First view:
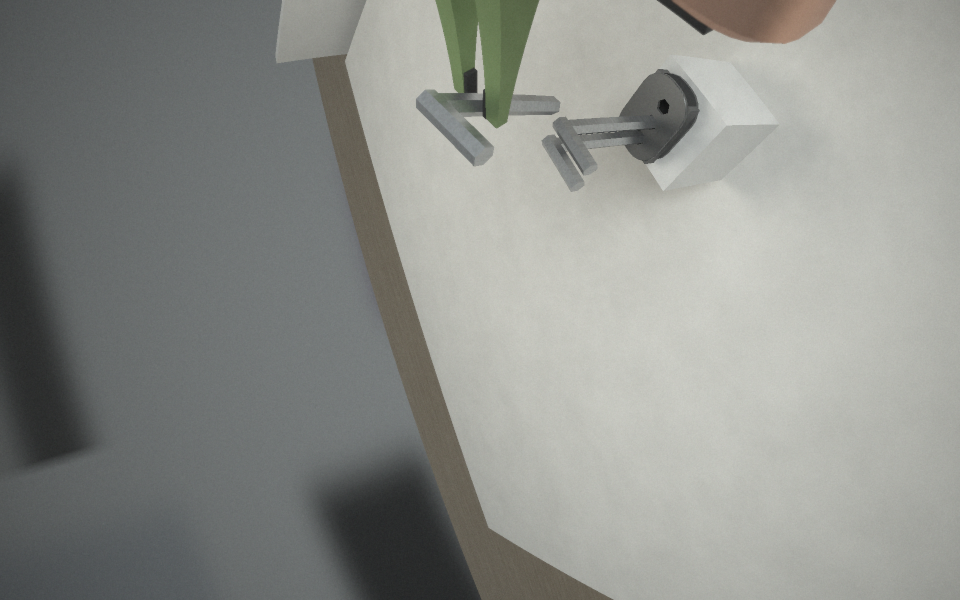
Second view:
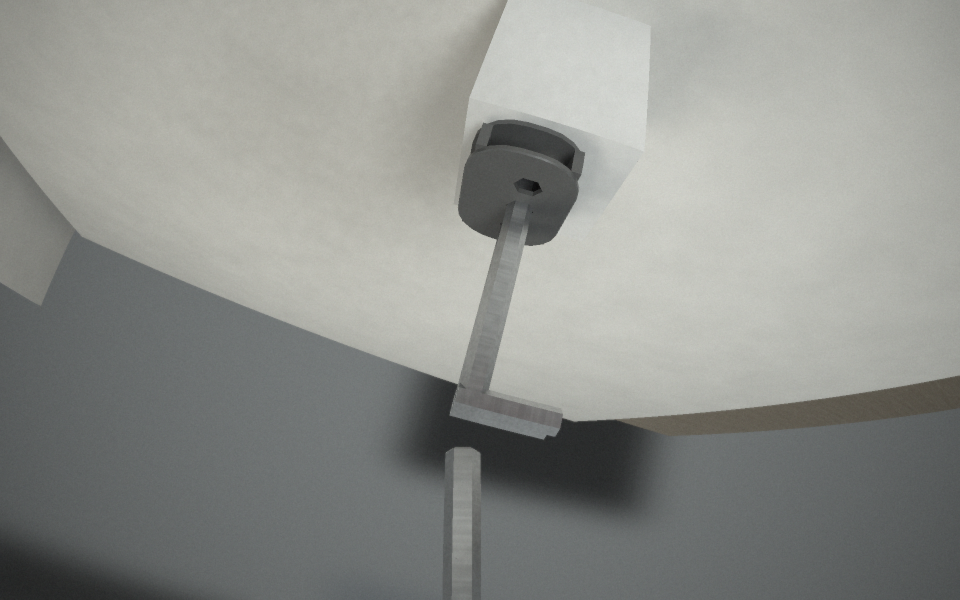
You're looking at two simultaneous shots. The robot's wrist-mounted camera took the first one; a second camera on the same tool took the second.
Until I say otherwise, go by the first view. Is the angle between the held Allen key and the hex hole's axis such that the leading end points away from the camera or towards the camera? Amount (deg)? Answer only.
21° away
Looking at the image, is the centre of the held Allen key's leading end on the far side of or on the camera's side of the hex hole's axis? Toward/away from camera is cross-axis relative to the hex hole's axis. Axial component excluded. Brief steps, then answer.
The first view: leading end at (553, 105), hex hole at (663, 106)
The second view: leading end at (463, 451), hex hole at (527, 187)
Let g be the gap along the axis, d the offset away from the first view's camera, and s the offset downward in the first view
s ≈ -2.4 mm
In the first view it looks 45.4 mm out along the axis: 0.63 g + 0.78 d + 0.01 s = 45.4
In the second view it looks 0.5 mm across the axis (right is positive): -0.72 d + 0.7 s = 0.5
Solving: g = 75.9 mm, d = -3.0 mm
Answer: Camera's side
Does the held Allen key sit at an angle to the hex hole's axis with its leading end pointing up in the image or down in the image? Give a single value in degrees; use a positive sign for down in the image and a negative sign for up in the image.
2
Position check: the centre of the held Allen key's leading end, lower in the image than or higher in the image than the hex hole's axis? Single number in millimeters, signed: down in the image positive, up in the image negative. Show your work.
Leading end at (553, 105), hex hole at (663, 106)
Gap along the axis ≈ 75.9 mm
Pushed straight in, it lands at (667, 102)
Its miss has a component of 4.5 px up in the image
Scale that way ≈ 1.9 px/mm
Offset = 4.5 / 1.9 = 2.4 mm
Answer: -2.4
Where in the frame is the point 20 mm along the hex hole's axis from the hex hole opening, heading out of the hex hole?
(637, 107)
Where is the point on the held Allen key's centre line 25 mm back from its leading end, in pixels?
(519, 104)
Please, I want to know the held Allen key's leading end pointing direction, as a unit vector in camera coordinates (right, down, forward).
[0.63, -0.31, 0.71]
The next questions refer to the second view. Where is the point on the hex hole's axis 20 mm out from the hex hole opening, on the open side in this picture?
(513, 246)
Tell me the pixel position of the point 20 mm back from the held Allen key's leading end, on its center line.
(462, 536)
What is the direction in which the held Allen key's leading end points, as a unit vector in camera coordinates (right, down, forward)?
[0.00, -0.80, 0.59]
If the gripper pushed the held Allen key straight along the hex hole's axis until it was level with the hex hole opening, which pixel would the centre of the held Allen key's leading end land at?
(531, 180)
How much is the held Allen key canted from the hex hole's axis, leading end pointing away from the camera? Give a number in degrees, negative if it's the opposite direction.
16
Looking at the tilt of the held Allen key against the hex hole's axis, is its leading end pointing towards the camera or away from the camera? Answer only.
Away
